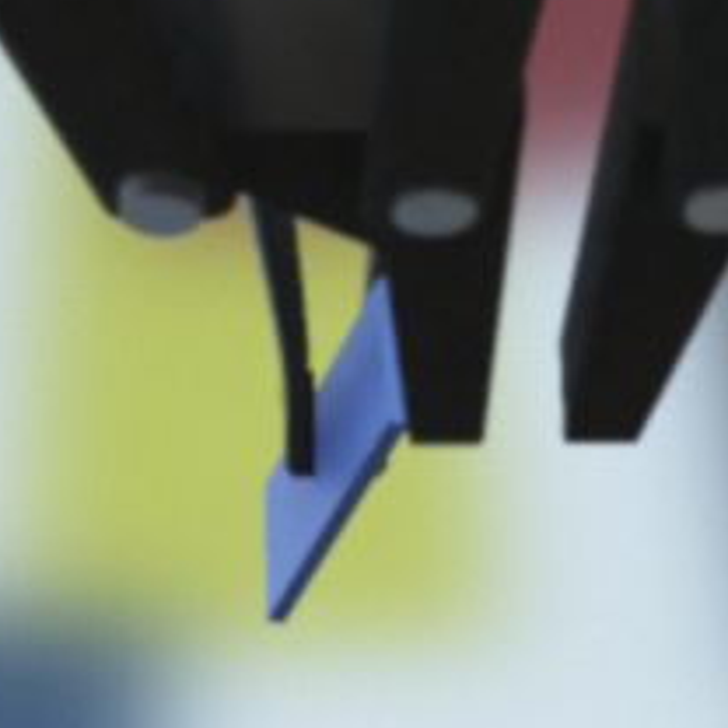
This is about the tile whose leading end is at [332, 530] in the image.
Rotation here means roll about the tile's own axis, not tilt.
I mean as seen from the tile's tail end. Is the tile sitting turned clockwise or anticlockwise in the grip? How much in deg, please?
17° anticlockwise
